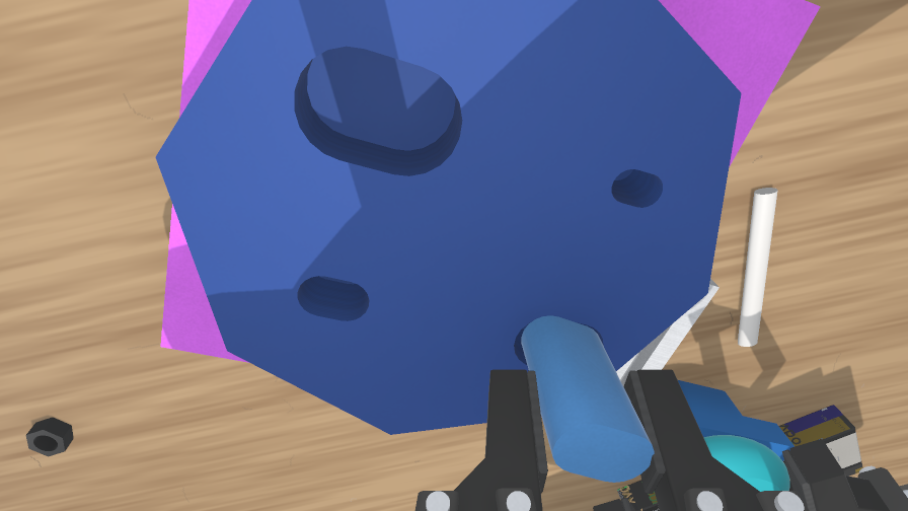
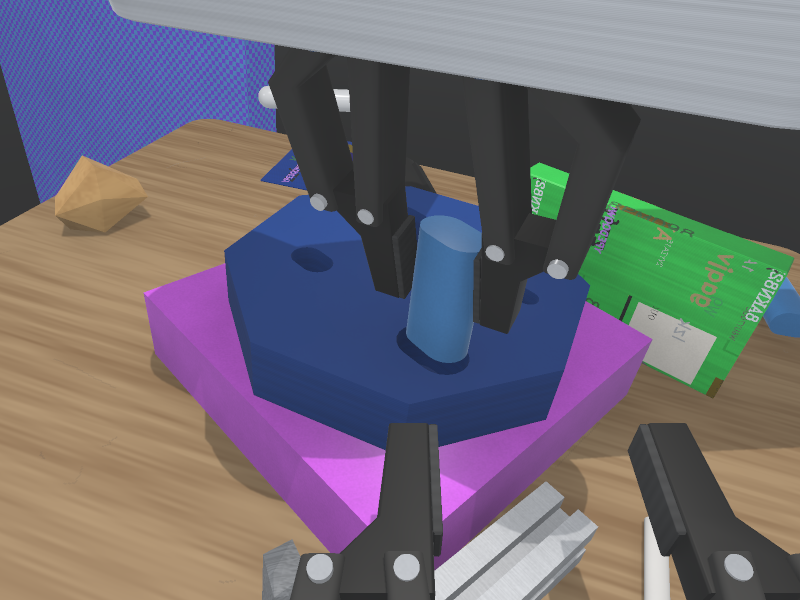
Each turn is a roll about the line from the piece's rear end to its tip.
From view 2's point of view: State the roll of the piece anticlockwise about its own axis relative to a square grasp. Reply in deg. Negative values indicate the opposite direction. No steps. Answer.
-22.6

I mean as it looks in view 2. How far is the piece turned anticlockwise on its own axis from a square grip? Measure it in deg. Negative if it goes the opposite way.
-22.6
